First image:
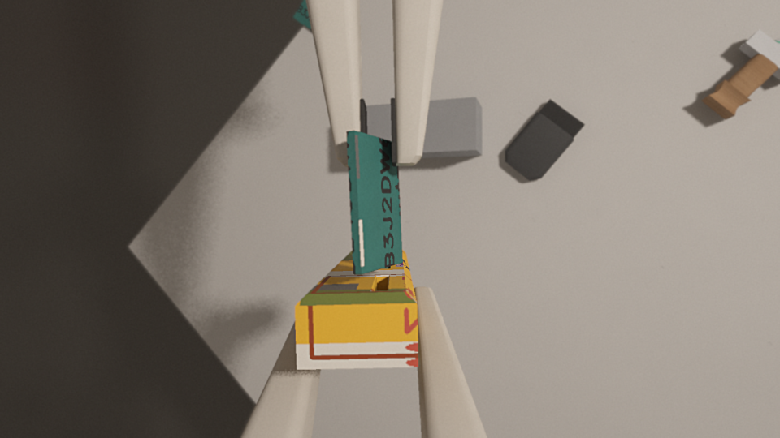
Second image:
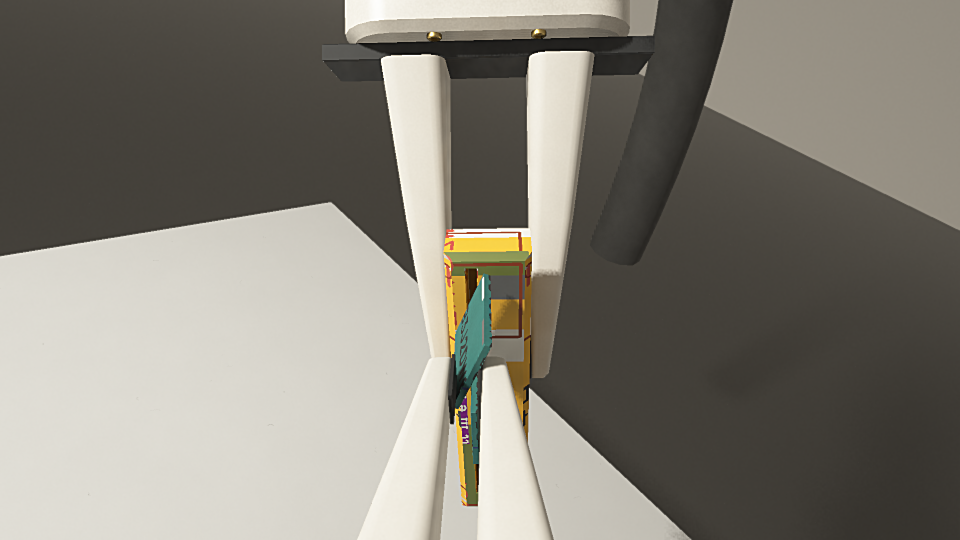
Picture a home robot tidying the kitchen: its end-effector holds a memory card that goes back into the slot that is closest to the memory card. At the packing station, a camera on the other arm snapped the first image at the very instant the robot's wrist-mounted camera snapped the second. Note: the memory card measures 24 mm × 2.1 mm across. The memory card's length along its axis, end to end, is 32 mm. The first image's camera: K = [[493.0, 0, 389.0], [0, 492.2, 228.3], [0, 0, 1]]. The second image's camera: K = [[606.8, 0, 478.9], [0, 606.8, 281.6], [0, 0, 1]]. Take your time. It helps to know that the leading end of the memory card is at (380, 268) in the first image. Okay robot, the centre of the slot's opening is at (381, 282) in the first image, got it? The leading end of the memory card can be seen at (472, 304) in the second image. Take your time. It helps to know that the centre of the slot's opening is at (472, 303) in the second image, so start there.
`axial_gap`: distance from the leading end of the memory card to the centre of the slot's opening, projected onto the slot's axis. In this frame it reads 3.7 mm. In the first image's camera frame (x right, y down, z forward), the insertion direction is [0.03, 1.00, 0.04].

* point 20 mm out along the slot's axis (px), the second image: (470, 344)
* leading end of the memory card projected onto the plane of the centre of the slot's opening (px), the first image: (380, 283)

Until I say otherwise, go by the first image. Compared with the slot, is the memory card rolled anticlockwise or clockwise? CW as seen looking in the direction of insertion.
clockwise

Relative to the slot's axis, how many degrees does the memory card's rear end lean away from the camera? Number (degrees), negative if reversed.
0.8

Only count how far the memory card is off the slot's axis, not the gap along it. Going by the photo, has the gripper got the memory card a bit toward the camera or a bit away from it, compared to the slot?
A bit toward the camera, 2.1 mm.

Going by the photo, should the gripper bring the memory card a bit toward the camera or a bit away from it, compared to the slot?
A bit away from the camera, 2.1 mm.

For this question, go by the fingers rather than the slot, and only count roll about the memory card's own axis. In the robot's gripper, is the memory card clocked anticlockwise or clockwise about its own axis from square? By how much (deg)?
clockwise, 23.2°
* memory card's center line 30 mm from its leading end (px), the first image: (374, 145)
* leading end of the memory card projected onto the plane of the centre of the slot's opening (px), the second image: (472, 297)
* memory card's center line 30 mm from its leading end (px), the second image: (470, 373)

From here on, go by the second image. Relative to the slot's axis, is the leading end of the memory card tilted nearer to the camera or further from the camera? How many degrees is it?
nearer, 0.6°

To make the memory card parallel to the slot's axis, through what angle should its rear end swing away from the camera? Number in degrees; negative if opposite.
-0.6
